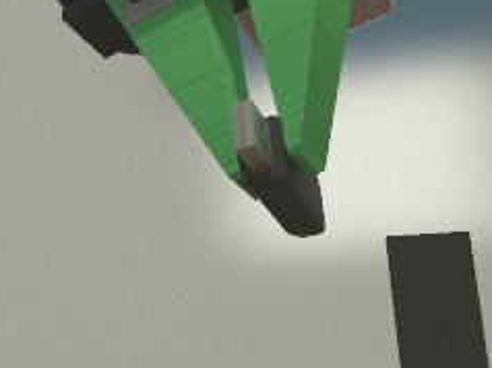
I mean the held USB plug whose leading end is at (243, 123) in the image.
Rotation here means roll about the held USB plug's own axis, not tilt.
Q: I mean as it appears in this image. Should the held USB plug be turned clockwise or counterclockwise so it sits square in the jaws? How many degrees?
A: counterclockwise, 7°
